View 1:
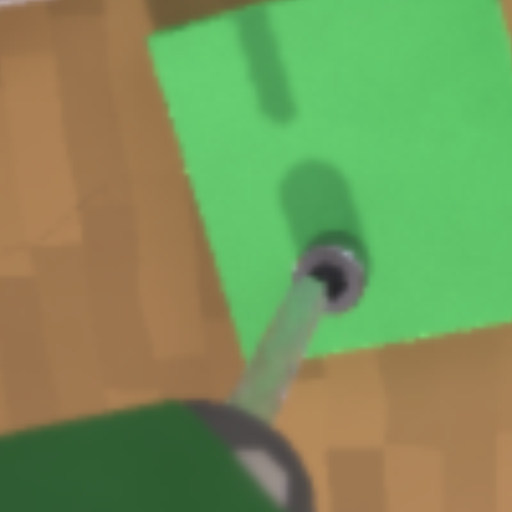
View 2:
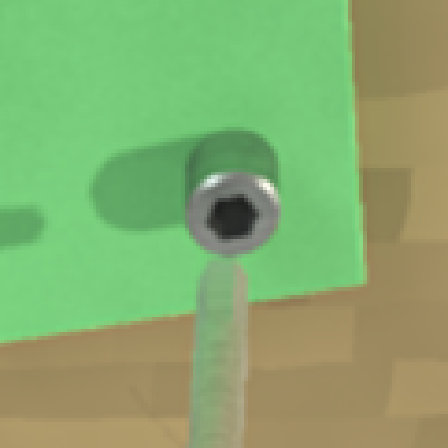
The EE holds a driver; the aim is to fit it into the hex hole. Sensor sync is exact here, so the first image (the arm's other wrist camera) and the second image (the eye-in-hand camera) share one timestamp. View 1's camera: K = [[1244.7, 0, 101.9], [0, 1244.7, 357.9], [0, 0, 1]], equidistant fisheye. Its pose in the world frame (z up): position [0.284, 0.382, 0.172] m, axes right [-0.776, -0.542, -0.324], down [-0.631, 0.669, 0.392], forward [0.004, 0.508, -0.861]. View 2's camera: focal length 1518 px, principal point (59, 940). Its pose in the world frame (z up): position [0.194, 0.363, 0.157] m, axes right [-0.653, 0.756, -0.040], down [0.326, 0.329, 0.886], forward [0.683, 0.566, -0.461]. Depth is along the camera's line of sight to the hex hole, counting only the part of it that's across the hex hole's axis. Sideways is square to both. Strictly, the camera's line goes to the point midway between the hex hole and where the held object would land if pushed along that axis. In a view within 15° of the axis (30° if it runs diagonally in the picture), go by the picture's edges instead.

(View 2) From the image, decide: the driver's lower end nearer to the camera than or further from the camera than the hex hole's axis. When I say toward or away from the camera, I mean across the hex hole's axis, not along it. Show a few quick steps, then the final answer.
View 2: tip at (223, 276), hex hole at (232, 218)
View 1: tip at (308, 293), hex hole at (328, 281)
Let g be the gap along the axis, d the offset away from view 2's camera, and s the offset to the right in view 2
s ≈ -1.1 mm
In view 2 it looks 5.4 mm out along the axis: 0.61 g + 0.8 d = 5.4
In view 1 it looks -1.6 mm across the axis (right is positive): -0.85 d + 0.53 s = -1.6
Solving: g = 7.3 mm, d = 1.2 mm
Final answer: Further
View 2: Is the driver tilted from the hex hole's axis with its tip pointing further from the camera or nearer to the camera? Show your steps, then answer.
Tip at (223, 276)
20 mm back along its center line: (216, 411)
If it were straight, that would be at (225, 416)
The difference has a component of 5.4 px nearer to the camera
At about 7.82 px/mm, that's 5.4 / 7.82 = 0.7 mm
Its tail end leans asin(0.7 / 20) = 2° that way, so its tip points further from the camera
Final answer: Further
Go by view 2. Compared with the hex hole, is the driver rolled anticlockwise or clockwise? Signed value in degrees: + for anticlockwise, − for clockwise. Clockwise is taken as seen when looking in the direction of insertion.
-6
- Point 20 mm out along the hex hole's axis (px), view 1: (301, 337)
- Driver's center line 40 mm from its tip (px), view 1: (250, 413)
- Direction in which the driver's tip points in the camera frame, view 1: [0.30, -0.35, 0.89]
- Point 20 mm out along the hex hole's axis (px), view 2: (235, 352)
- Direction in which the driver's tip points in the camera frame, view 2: [0.08, -0.87, 0.49]
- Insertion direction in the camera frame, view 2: [0.04, -0.89, 0.46]
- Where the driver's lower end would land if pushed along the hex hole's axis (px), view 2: (222, 229)
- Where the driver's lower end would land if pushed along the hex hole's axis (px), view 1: (317, 275)
